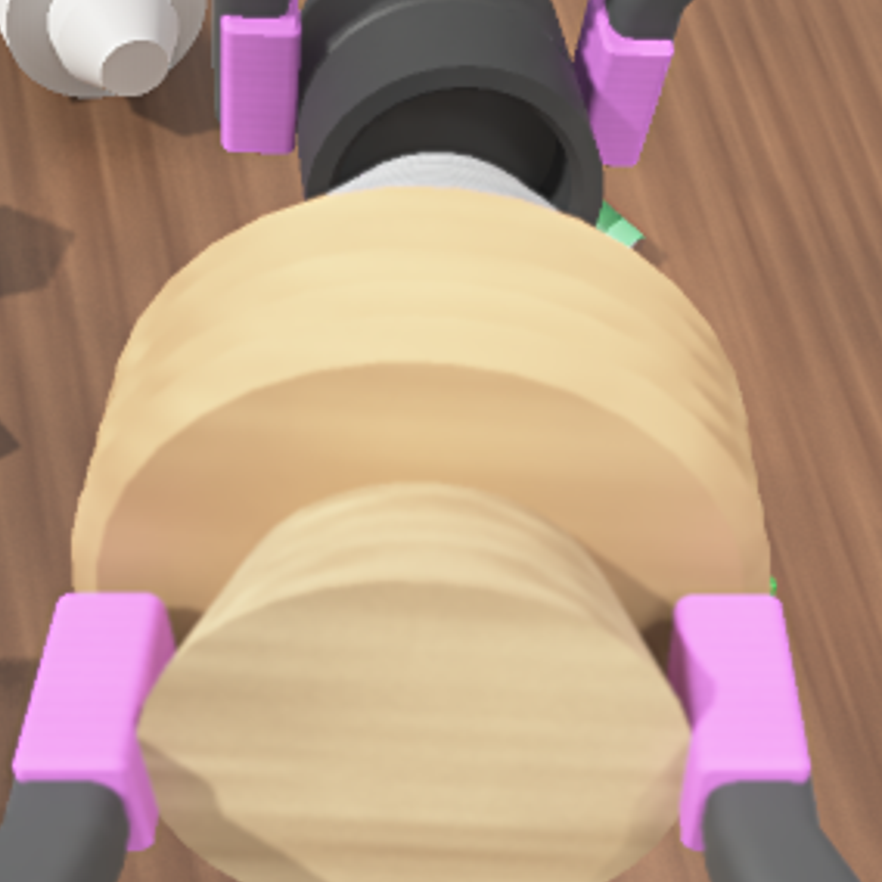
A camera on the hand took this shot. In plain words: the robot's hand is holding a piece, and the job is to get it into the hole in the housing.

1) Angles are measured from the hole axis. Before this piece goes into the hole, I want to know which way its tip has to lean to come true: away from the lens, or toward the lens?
Toward the lens
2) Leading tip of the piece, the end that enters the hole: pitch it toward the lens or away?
Toward the lens
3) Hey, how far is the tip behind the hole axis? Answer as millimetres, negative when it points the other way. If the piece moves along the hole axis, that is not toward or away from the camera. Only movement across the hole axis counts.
-2
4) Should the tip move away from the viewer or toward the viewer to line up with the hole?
away
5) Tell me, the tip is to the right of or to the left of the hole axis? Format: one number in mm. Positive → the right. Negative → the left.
-3
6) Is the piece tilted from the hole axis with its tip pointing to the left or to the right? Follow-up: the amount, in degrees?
right, 7.5 deg
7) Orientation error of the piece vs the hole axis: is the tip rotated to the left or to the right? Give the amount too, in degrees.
right, 7.5 deg
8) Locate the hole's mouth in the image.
(456, 205)
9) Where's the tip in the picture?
(440, 263)
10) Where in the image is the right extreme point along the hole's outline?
(572, 180)
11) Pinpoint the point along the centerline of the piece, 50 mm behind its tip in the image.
(422, 661)
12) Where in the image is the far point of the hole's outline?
(474, 296)
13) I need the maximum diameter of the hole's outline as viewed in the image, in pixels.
237 px
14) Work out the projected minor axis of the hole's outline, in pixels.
199 px
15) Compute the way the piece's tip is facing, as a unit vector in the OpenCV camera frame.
[-0.01, -0.76, 0.65]
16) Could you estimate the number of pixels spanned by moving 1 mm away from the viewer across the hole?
8.5
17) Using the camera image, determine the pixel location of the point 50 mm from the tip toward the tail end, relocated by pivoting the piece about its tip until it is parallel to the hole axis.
(526, 705)
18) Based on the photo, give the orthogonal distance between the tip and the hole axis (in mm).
3 mm
